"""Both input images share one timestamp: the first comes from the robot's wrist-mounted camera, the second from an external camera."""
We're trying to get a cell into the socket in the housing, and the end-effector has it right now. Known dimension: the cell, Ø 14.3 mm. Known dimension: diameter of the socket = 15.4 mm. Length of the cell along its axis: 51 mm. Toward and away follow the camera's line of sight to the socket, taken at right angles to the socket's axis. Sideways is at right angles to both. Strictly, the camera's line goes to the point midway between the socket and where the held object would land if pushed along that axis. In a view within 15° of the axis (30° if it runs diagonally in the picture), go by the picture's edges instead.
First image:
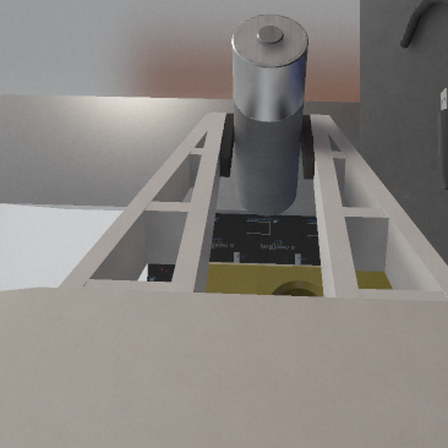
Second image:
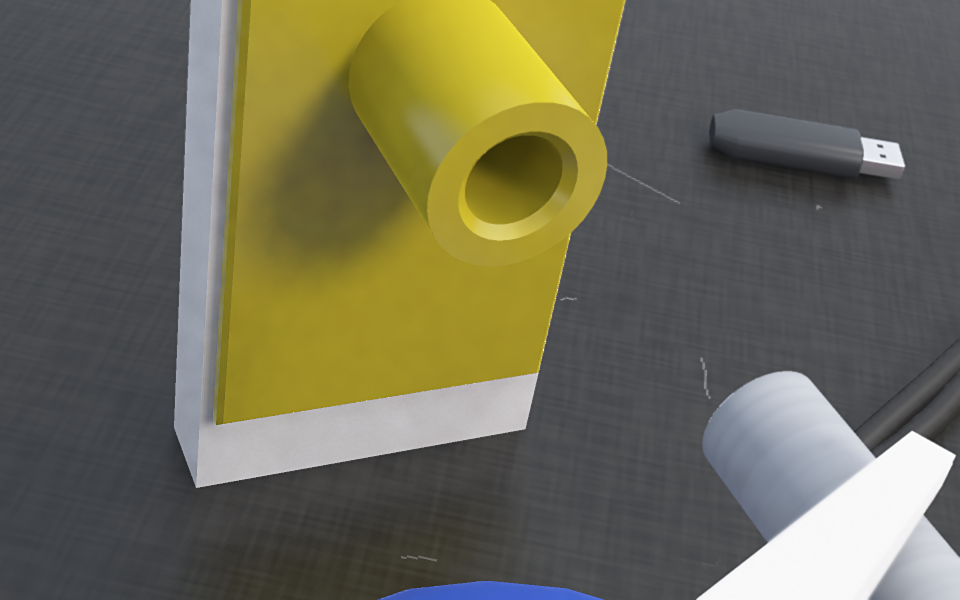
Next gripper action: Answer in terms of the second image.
Shift the cell 7 mm to the left and 8 mm further from the camera. Then push it straight in.
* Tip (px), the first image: (266, 190)
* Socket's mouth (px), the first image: (299, 309)
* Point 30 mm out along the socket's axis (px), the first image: (304, 258)
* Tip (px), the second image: (757, 418)
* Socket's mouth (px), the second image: (518, 187)
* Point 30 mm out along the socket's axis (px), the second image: (612, 316)
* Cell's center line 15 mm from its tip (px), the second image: (832, 514)
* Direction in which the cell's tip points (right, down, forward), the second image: [-0.39, -0.61, 0.69]
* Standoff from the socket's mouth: 61 mm
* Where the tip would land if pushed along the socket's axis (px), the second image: (530, 125)
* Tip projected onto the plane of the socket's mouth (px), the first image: (263, 308)
